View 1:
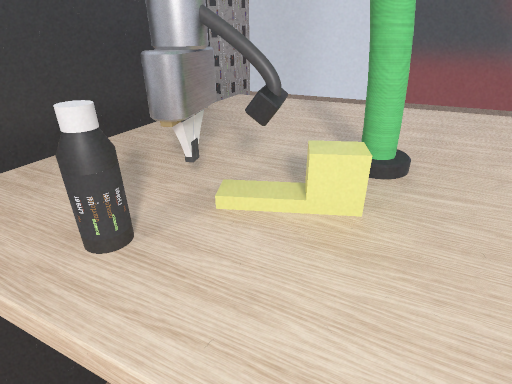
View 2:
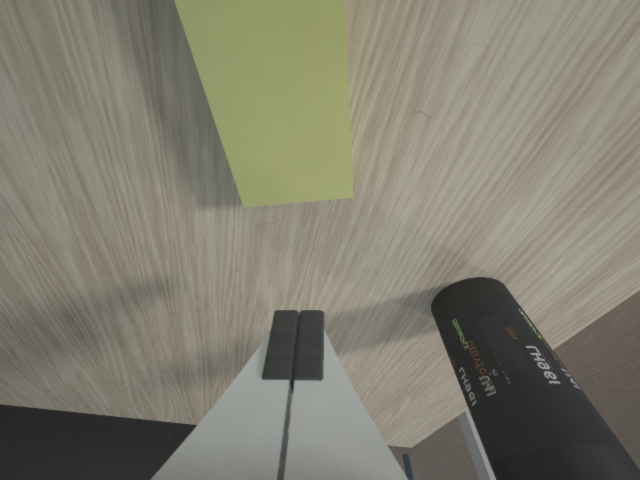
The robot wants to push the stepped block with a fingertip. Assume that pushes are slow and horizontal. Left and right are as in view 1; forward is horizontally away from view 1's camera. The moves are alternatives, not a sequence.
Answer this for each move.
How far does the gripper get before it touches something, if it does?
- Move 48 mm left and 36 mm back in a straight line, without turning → About 46 mm
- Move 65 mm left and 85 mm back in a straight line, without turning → About 51 mm
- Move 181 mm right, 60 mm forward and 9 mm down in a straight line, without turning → All the way
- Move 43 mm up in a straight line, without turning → All the way
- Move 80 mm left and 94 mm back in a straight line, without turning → About 49 mm
